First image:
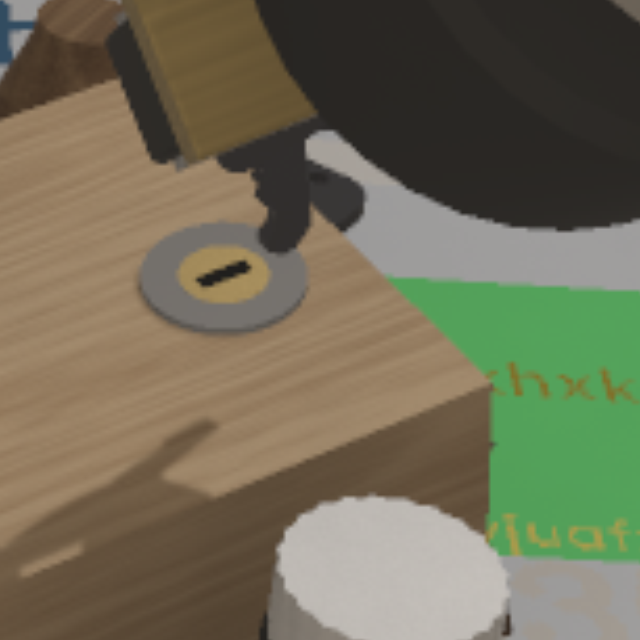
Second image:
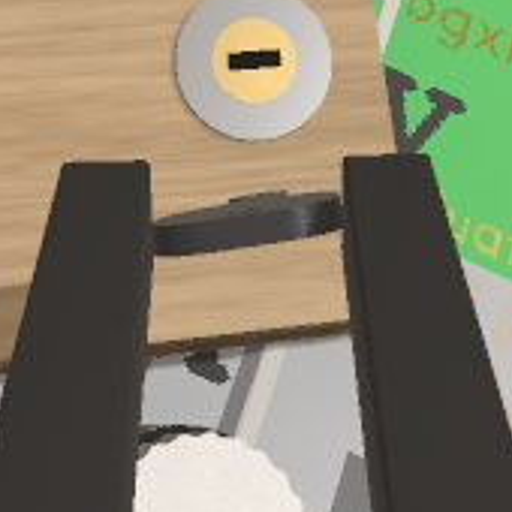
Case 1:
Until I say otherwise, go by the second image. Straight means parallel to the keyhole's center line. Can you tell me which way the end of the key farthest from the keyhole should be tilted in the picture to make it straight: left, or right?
Right

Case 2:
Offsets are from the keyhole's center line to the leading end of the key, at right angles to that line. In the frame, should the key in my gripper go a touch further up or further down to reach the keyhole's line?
up

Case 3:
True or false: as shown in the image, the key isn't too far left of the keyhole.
False

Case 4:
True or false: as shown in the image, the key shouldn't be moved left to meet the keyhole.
True

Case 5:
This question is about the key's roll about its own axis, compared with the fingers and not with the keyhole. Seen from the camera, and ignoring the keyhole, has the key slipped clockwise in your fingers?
No

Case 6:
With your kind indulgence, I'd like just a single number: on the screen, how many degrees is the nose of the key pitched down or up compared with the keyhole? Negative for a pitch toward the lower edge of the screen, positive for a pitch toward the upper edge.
+11°

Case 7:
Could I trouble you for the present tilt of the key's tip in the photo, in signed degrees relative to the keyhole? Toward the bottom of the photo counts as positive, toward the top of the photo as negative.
-11°
